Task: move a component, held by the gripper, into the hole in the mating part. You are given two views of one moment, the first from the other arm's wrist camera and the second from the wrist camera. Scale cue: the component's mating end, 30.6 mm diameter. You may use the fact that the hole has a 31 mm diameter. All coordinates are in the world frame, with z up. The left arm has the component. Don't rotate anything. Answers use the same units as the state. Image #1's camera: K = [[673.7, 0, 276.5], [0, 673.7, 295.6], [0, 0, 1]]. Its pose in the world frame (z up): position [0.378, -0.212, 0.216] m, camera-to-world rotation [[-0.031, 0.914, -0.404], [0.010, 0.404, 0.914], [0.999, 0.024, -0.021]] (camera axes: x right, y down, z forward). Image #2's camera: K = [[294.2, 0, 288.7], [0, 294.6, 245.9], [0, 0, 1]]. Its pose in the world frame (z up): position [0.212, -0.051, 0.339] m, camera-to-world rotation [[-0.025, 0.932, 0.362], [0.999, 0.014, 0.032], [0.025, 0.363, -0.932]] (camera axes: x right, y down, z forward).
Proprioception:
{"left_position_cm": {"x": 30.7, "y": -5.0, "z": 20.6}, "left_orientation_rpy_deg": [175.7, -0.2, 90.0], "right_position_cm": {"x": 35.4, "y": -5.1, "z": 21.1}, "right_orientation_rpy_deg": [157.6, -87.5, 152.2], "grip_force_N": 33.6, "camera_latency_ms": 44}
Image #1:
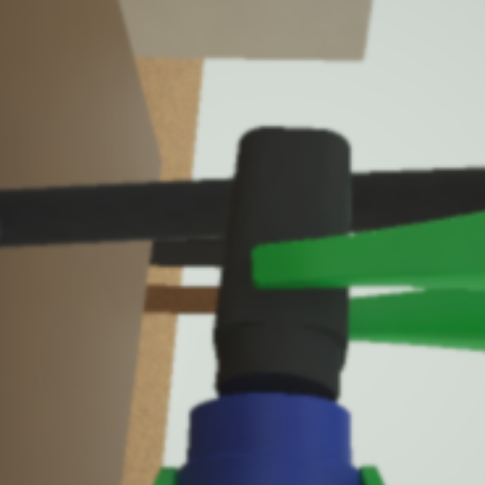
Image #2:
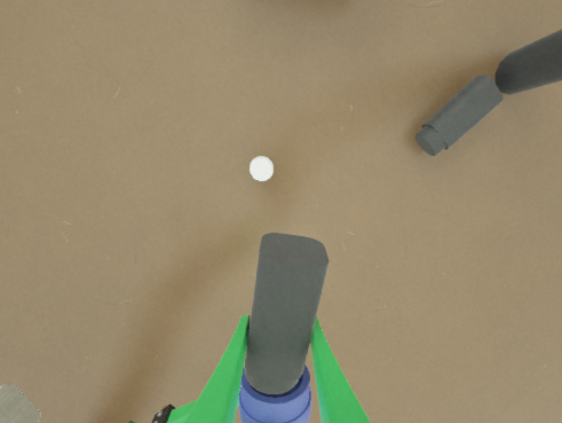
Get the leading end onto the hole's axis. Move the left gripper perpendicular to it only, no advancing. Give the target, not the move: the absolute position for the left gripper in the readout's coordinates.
{"x": 30.7, "y": -4.8, "z": 20.4}
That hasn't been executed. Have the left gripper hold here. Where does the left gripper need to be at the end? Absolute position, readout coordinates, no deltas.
{"x": 30.7, "y": -5.0, "z": 20.6}
